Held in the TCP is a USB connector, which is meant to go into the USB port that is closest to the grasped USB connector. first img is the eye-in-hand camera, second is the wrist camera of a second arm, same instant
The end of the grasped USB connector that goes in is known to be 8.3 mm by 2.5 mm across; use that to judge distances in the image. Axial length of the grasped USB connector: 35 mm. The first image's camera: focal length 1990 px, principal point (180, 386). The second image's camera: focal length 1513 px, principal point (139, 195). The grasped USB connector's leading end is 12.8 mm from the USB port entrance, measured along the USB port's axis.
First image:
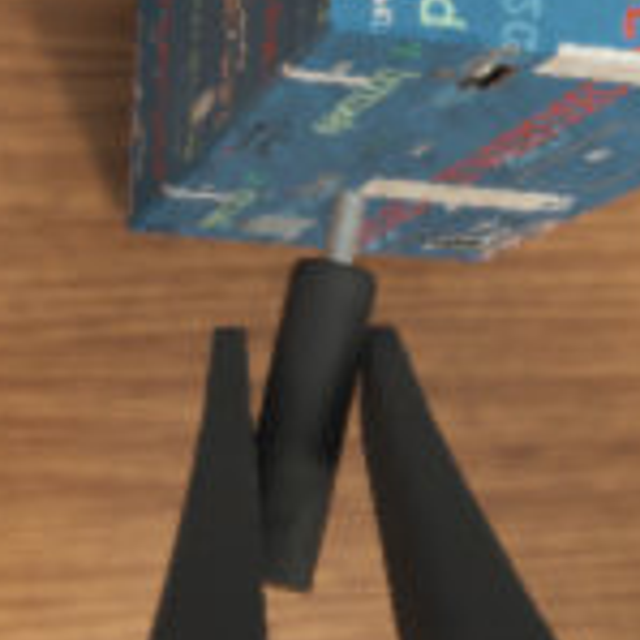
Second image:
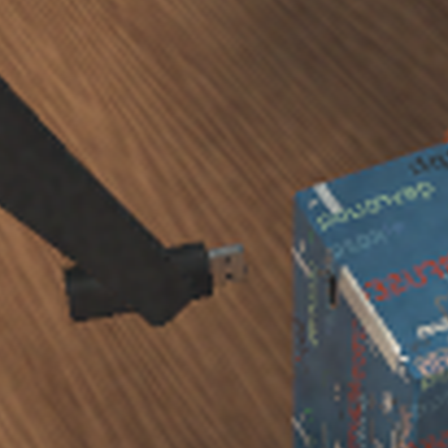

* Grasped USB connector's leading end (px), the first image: (350, 199)
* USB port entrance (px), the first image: (486, 77)
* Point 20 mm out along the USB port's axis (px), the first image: (479, 292)
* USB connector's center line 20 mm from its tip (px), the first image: (303, 415)
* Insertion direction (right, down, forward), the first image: [0.05, -0.99, 0.11]
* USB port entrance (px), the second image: (332, 289)
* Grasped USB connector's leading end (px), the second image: (243, 261)
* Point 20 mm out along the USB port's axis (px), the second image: (236, 322)
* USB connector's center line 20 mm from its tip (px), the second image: (143, 281)
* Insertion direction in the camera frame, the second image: [0.93, -0.30, 0.21]
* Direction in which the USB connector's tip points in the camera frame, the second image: [0.98, -0.19, 0.09]
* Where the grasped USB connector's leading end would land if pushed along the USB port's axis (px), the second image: (303, 241)
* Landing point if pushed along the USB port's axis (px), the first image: (356, 59)
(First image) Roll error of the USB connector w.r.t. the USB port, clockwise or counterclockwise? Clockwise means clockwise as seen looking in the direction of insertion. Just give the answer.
Counterclockwise
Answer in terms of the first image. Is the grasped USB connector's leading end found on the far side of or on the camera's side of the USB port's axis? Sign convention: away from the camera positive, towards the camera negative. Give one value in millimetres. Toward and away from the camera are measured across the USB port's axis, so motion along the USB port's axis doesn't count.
-5
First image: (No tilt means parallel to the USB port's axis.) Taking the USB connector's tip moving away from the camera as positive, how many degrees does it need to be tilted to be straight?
-3°
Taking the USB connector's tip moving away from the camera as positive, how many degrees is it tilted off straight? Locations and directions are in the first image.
3°
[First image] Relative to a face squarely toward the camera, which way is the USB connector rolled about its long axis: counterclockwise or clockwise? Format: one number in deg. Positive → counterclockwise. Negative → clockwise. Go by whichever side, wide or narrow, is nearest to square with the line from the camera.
-2
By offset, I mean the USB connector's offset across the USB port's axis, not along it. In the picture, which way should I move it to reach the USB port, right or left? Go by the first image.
right
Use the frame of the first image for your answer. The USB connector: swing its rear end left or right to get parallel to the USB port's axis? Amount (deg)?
9° right
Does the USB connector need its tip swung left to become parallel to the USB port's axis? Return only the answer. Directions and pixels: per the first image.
Yes
